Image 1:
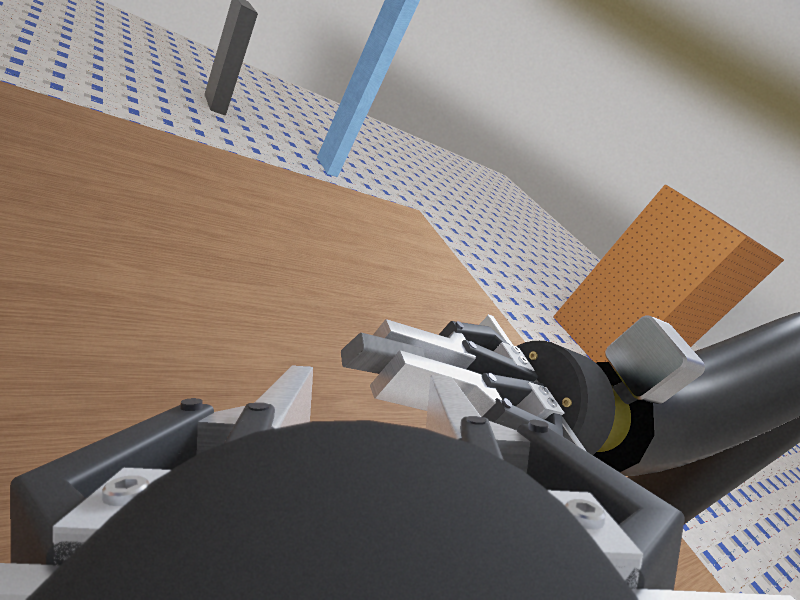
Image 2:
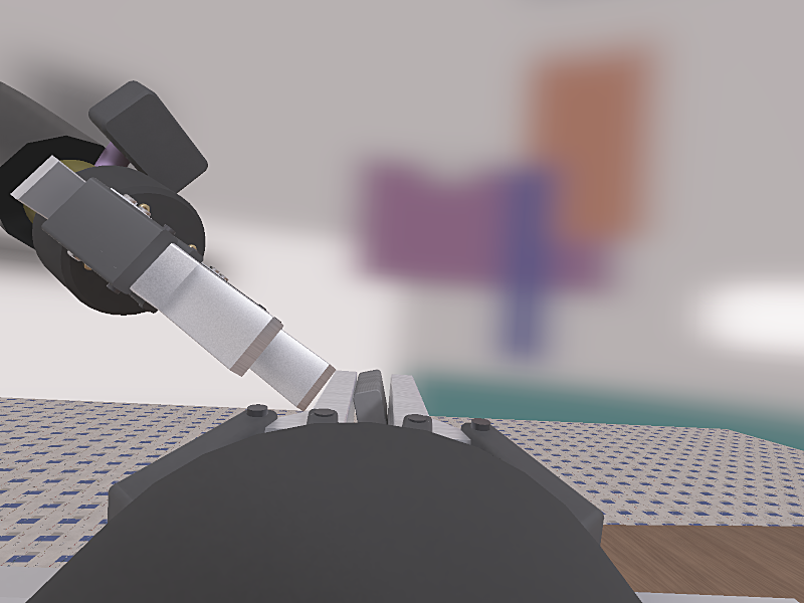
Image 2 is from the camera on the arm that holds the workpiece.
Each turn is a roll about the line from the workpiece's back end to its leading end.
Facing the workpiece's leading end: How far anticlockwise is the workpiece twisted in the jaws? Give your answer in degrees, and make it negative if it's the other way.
-15
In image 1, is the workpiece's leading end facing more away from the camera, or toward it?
toward
